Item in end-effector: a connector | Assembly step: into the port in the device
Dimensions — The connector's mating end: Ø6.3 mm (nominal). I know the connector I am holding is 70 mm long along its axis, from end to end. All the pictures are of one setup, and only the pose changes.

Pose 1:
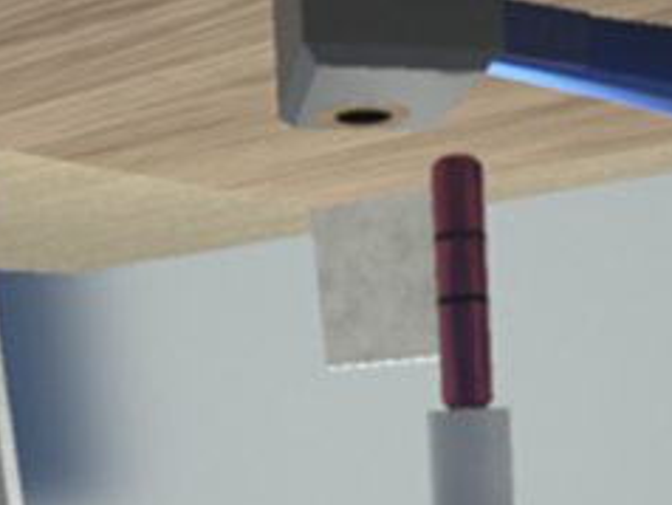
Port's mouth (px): (363, 116)
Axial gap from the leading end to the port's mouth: 6.0 mm

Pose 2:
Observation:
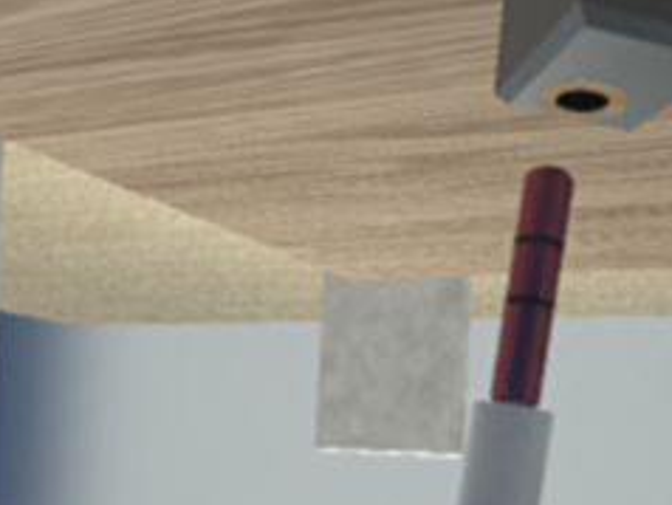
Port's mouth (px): (581, 101)
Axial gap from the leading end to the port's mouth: 10.2 mm

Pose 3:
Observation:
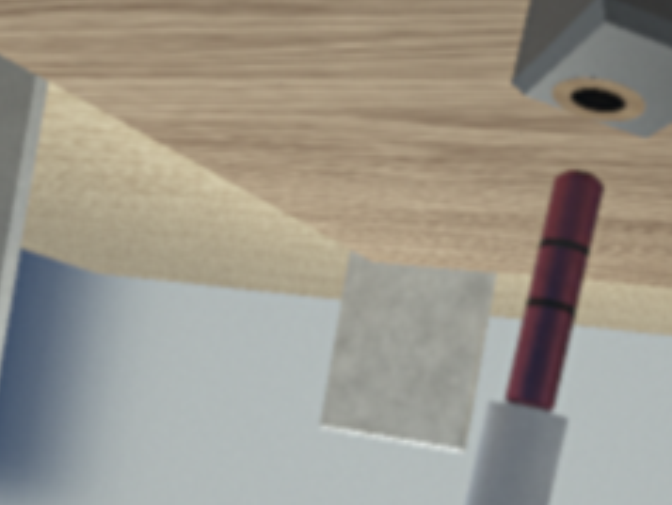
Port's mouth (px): (598, 100)
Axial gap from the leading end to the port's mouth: 9.8 mm

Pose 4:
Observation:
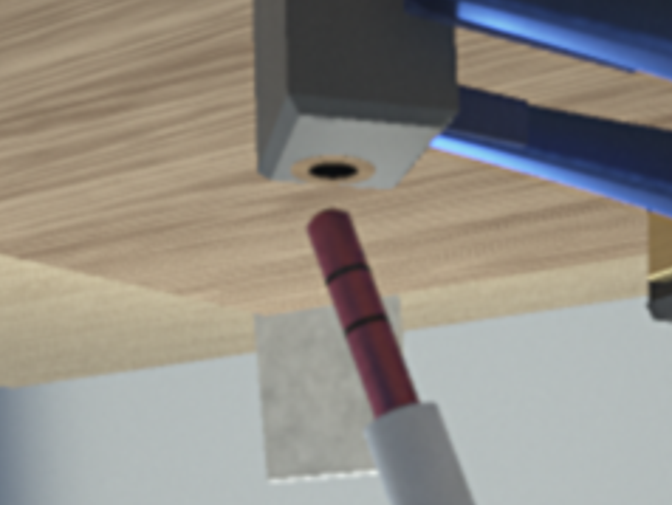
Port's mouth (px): (333, 170)
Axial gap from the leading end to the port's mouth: 7.2 mm

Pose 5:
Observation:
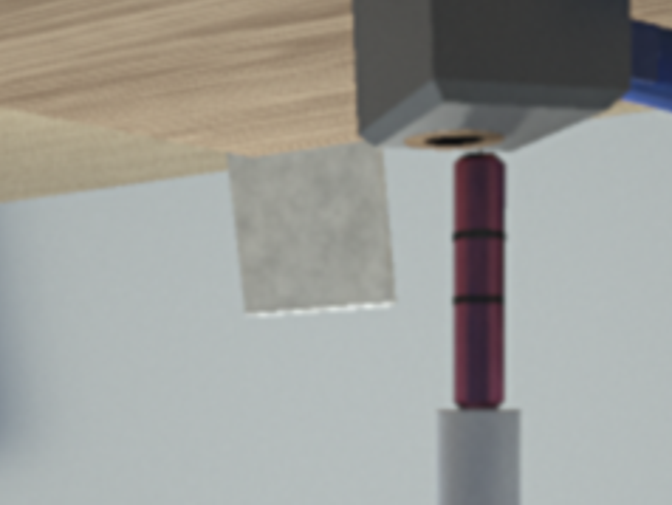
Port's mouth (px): (454, 140)
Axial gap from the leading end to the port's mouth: 1.4 mm

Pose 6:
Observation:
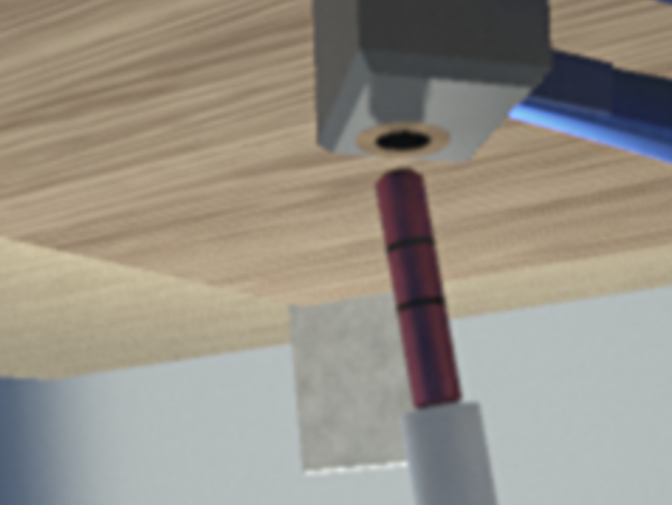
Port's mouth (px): (403, 141)
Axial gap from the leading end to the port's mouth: 3.4 mm

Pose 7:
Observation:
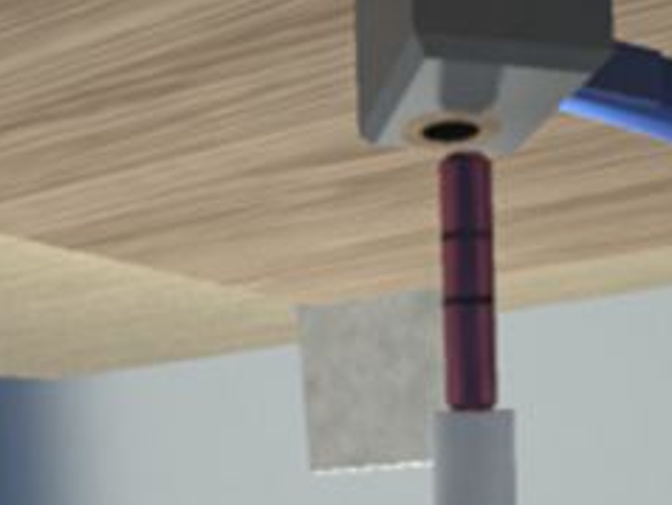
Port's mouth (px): (450, 131)
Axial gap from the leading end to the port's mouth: 2.9 mm

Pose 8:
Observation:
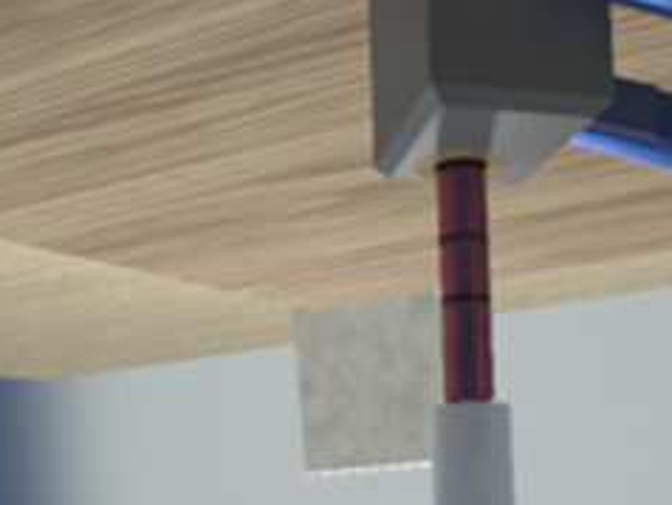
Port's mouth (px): (460, 166)
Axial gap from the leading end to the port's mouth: 0.1 mm
